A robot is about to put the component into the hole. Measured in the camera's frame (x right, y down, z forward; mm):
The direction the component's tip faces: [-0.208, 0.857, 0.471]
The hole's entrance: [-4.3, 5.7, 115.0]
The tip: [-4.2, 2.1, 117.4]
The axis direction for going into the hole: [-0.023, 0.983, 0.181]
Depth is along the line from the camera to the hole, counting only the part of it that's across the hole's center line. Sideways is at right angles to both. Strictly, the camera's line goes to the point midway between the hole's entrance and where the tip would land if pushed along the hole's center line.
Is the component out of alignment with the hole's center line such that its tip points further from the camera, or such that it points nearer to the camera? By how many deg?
19 degrees further
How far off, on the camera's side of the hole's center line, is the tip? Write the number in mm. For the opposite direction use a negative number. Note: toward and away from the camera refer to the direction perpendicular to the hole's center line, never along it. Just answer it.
-3
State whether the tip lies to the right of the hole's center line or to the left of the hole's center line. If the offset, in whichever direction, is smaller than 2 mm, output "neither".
neither
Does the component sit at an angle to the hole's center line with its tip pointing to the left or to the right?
left
